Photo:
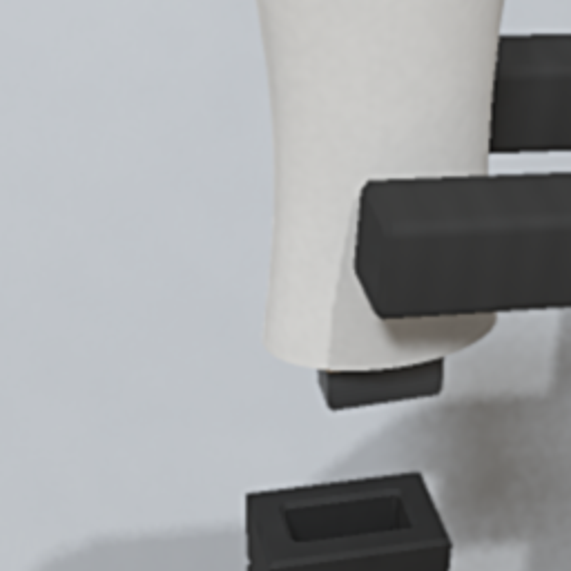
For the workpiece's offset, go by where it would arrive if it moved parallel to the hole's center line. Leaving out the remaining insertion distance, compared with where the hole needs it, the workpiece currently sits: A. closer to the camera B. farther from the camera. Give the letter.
B
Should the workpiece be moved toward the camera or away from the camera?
toward the camera
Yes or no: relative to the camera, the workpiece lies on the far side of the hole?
Yes
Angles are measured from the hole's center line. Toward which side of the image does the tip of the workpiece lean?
Right
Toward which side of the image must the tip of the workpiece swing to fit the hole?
Left
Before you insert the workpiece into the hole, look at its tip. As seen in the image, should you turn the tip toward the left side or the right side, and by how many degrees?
The left side, 3 degrees
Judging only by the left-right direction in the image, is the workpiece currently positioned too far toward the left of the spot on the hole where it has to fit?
No
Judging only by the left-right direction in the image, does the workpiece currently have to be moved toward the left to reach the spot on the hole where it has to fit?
Yes
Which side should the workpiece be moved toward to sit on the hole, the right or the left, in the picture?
left
